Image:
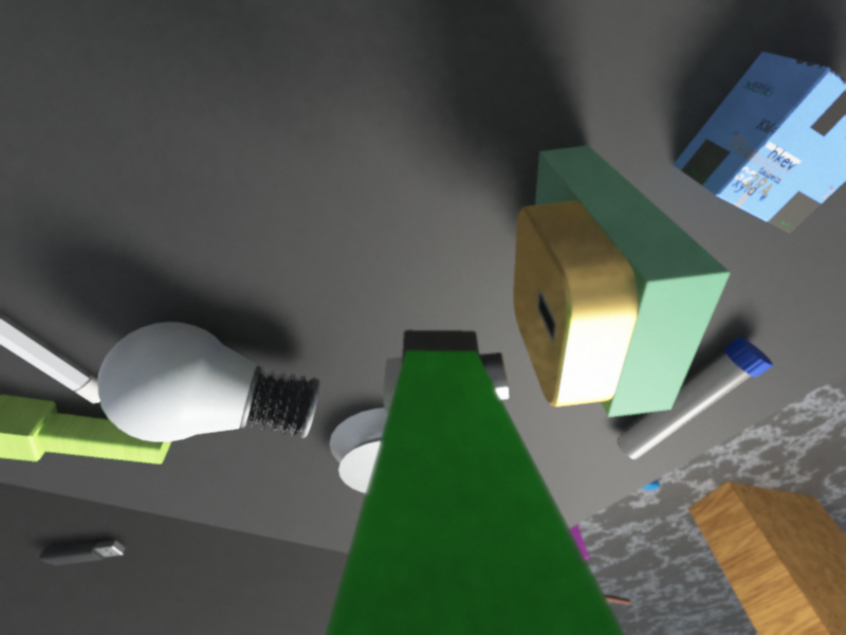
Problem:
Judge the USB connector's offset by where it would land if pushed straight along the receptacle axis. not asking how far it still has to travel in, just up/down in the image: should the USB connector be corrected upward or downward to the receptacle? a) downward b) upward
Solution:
b
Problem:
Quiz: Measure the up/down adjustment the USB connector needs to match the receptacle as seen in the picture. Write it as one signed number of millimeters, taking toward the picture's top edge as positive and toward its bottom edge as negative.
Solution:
+13.4 mm
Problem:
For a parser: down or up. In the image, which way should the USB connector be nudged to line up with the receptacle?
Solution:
up
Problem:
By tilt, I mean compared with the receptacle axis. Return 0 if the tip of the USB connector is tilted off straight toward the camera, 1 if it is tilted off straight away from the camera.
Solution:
0
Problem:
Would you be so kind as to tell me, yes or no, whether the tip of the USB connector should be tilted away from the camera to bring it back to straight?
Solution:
Yes
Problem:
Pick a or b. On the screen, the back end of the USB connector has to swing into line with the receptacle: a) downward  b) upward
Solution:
a
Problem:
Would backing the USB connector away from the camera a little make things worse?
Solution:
Yes
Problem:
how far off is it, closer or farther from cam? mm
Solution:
farther, 4.5 mm
